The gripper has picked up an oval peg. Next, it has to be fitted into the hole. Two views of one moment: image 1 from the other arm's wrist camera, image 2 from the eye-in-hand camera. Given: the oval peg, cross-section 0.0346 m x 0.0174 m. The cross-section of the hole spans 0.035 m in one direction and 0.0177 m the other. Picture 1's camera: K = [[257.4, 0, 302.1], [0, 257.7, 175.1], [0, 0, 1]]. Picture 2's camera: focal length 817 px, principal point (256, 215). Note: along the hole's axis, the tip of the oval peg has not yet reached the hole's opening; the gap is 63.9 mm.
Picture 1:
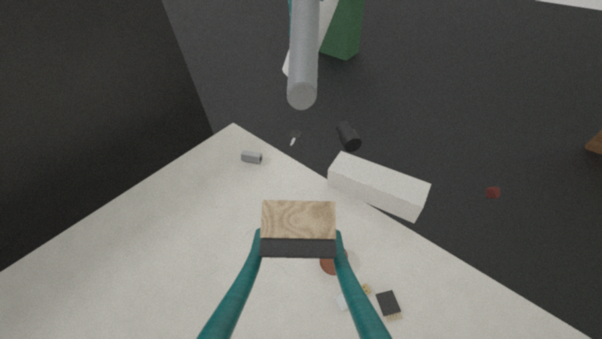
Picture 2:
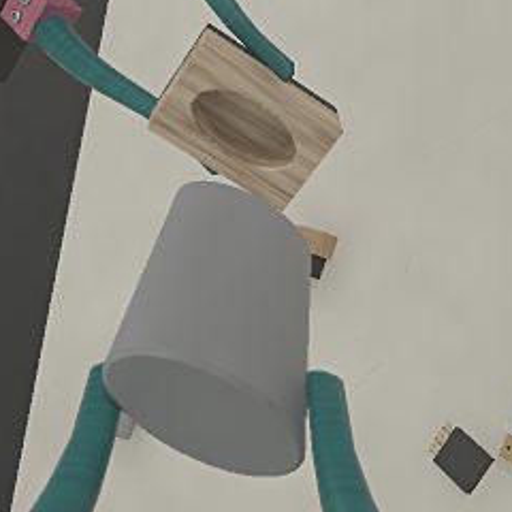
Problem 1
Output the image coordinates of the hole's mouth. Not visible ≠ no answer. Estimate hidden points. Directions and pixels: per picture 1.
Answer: (298, 207)
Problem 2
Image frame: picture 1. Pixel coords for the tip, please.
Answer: (301, 98)
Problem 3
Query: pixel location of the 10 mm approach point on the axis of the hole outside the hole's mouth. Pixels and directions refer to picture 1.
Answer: (299, 188)
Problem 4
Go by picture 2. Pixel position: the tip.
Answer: (244, 228)
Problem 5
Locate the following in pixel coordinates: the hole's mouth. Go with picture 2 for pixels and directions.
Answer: (245, 130)
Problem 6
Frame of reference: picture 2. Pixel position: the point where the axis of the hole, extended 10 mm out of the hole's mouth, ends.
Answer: (245, 142)
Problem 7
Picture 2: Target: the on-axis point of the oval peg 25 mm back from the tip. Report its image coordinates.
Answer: (232, 281)
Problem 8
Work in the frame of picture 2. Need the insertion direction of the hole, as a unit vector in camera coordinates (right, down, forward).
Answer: [-0.01, -0.44, 0.90]
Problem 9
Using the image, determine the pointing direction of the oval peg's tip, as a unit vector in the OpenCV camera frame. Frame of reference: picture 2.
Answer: [0.07, -0.41, 0.91]
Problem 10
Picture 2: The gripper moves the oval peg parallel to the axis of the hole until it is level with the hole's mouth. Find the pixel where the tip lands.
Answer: (245, 130)
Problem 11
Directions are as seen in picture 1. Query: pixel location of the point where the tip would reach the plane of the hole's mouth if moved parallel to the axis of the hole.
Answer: (298, 207)
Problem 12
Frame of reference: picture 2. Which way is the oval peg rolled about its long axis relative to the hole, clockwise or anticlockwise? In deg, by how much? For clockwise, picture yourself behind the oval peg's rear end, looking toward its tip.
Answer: 3° anticlockwise
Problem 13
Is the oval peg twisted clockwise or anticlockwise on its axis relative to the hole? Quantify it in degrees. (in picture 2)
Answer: 3° anticlockwise
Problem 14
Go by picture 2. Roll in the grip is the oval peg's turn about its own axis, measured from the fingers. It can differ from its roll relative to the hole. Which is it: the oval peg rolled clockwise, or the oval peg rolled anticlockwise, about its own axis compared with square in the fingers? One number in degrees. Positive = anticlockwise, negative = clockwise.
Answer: -28
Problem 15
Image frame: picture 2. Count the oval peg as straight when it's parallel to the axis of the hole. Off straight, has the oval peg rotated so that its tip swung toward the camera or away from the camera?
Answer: Away from the camera
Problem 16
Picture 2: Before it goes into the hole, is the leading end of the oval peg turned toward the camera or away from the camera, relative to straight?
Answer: away
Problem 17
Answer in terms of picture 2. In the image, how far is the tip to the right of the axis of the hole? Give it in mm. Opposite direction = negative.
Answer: +0.1
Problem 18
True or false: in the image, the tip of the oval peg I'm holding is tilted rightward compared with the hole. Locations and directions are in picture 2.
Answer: True
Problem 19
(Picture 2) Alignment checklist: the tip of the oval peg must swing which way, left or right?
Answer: left
